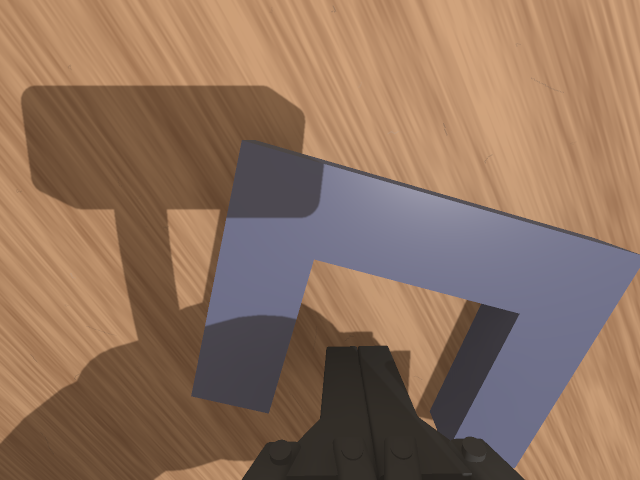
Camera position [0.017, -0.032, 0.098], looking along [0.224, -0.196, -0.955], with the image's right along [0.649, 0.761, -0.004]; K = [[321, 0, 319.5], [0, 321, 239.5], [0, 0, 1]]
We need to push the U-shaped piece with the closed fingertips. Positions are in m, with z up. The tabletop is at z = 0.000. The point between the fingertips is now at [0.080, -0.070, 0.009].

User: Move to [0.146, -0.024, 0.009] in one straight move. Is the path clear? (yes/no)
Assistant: no

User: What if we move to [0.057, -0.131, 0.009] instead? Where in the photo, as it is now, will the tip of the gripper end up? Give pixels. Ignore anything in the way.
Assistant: [180, 421]

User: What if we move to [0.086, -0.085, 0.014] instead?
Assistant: [334, 416]
